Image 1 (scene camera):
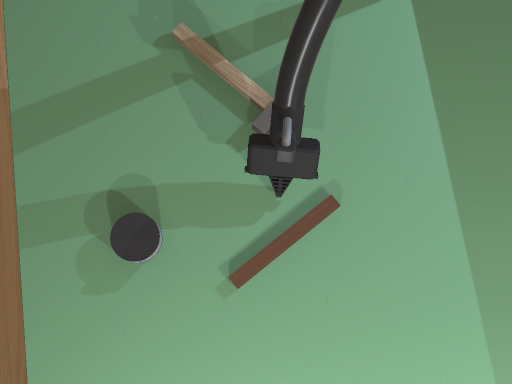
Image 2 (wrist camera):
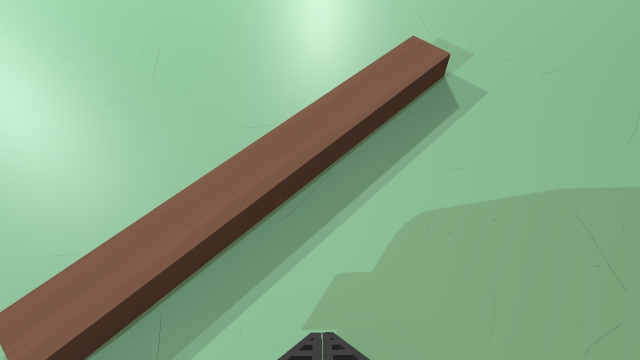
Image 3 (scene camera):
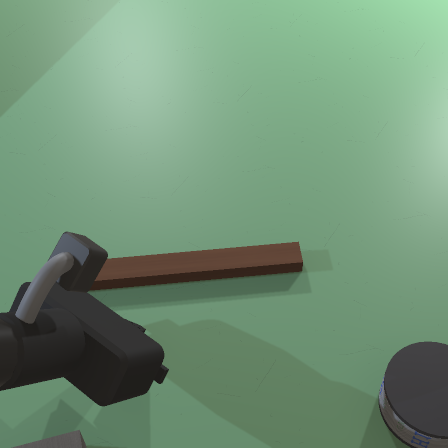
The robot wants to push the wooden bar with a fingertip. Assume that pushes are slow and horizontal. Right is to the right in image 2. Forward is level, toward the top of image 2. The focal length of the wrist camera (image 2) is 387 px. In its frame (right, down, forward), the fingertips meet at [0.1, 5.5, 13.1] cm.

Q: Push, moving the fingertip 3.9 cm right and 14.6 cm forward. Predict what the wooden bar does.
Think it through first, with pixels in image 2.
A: The push goes from [322, 341] to [390, 71].
In image 2, it goes mostly up.
The center of mass is at [280, 163].
The push's line passes right of the center of mass.
Pushing up, right of the center of mass, turns it counterclockwise.
Answer: It slides, and turns counterclockwise by about 10° (seen from above).

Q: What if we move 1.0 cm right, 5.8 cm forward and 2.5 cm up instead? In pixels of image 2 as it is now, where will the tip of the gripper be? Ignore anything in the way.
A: [346, 161]

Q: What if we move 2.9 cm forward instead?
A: [321, 263]
